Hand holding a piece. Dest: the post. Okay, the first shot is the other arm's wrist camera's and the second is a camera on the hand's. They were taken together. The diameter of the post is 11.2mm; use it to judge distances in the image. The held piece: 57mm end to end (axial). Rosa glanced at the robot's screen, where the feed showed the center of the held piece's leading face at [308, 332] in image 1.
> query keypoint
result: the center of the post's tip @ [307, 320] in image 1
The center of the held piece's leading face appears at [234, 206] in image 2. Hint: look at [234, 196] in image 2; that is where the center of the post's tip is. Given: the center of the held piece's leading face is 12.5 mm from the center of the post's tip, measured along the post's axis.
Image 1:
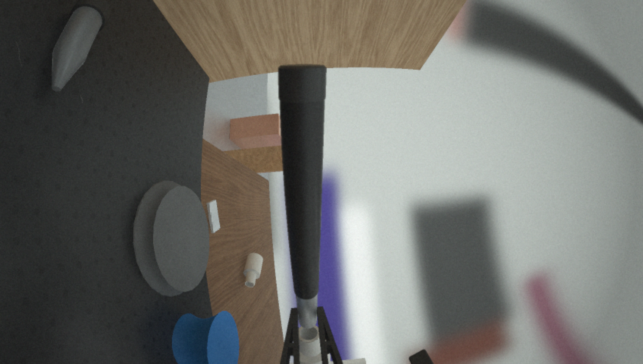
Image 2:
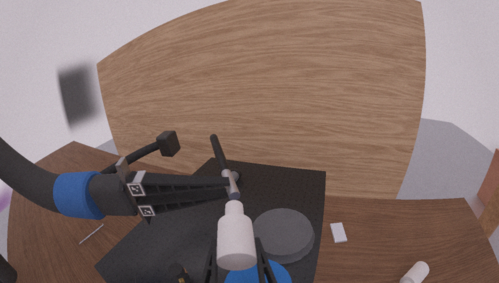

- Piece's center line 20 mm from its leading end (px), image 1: [310, 347]
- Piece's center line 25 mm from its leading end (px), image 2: [235, 227]
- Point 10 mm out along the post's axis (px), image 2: [237, 203]
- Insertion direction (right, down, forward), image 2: [-0.31, -0.42, 0.85]
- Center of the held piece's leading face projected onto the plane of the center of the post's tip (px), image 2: [230, 197]
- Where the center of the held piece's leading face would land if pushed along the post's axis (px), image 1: [308, 326]

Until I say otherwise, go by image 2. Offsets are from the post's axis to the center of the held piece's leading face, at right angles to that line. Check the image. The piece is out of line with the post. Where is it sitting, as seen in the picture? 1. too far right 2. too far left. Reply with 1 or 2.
2

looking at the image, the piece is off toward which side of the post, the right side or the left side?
the left side

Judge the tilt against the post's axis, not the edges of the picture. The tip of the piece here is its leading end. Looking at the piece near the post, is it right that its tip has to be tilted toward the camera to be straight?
Yes

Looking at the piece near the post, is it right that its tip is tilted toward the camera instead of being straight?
No

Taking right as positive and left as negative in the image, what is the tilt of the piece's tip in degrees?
12°

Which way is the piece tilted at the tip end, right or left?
Right

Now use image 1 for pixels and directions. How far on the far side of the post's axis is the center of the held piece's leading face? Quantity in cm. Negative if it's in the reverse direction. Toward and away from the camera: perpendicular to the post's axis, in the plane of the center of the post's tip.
-0.4

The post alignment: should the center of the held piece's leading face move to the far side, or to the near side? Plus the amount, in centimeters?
0.4 cm to the far side
